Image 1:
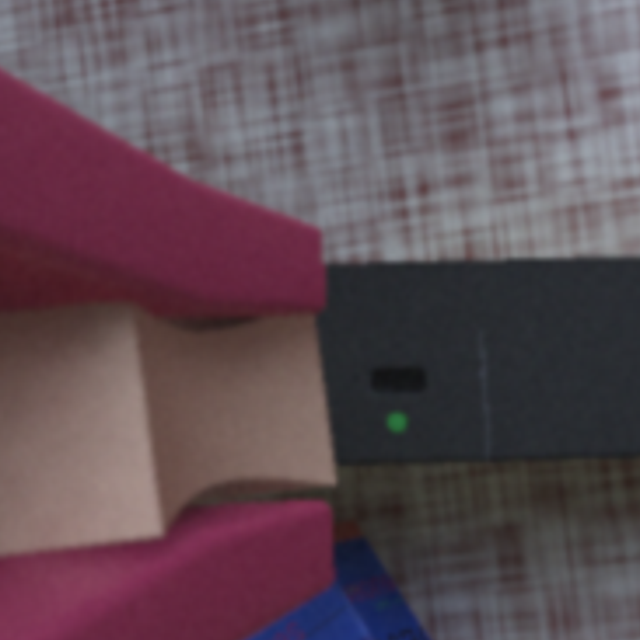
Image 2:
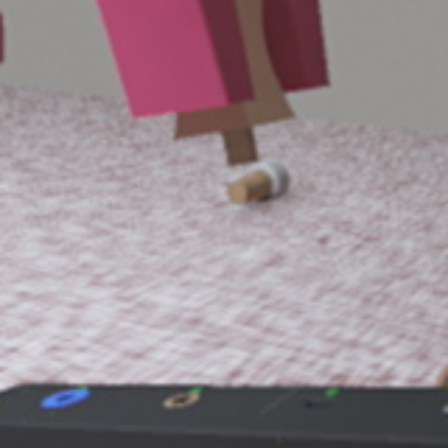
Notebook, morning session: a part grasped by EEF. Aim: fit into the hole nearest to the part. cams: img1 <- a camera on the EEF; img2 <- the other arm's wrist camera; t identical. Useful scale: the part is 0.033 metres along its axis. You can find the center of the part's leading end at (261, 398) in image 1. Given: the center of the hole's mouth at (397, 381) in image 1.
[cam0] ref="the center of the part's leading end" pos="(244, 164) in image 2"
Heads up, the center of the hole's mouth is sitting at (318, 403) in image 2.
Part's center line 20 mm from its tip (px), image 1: (134, 416)
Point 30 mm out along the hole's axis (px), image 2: (285, 241)
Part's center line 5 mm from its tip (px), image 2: (238, 135)
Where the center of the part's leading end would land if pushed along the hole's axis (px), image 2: (294, 402)
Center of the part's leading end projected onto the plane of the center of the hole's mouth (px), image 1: (445, 379)

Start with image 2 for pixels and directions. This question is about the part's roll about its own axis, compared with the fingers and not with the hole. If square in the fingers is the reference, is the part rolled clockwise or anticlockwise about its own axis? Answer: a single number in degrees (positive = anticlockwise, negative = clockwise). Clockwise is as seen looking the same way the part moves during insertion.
+5

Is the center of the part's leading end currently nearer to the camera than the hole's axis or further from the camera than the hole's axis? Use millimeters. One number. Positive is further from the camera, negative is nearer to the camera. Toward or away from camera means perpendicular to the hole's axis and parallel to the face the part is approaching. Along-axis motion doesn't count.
+3.3

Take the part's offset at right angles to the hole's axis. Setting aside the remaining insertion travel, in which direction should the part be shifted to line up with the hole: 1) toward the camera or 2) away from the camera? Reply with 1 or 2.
1
